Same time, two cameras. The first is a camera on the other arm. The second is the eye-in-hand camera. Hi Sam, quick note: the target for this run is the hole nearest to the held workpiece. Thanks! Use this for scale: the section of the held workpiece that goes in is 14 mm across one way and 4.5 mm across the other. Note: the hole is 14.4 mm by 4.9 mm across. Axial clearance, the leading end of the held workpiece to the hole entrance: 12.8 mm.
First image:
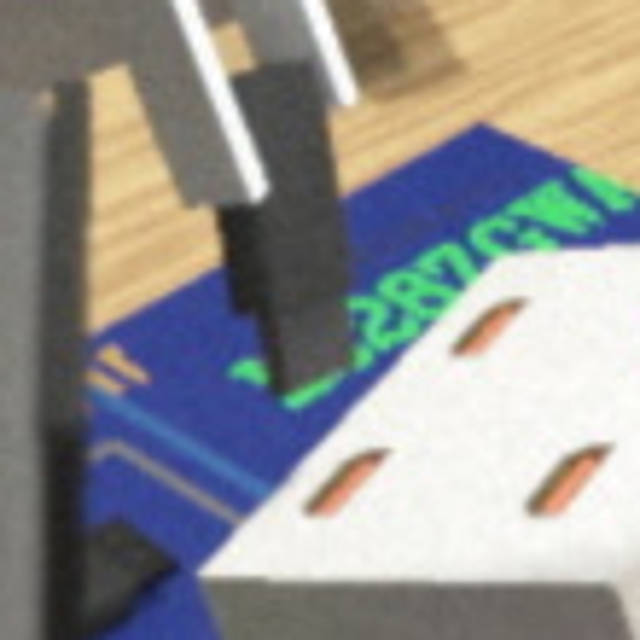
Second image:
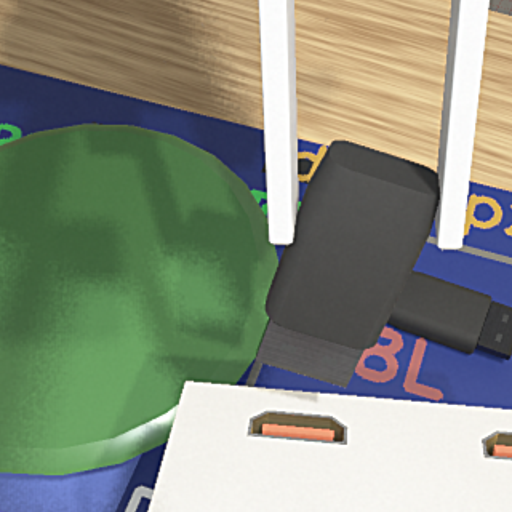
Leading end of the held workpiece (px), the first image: (308, 382)
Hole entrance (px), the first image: (343, 482)
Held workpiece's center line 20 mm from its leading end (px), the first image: (278, 204)
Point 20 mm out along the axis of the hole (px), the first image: (287, 324)
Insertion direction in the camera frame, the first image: [0.34, 0.91, 0.25]
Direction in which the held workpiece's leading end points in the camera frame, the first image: [0.17, 0.98, 0.06]
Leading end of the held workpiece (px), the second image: (301, 365)
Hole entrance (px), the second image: (298, 426)
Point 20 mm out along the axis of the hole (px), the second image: (303, 326)
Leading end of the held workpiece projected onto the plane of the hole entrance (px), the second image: (298, 426)
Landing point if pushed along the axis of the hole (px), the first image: (344, 482)

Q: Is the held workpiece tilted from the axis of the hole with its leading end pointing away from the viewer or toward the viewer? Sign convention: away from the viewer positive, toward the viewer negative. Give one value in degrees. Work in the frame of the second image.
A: 1

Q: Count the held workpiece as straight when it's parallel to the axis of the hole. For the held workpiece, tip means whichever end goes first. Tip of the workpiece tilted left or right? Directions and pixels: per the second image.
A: Left

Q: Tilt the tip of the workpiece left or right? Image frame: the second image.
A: Right

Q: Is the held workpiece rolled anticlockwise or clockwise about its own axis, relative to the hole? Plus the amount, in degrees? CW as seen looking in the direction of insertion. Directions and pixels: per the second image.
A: 0°
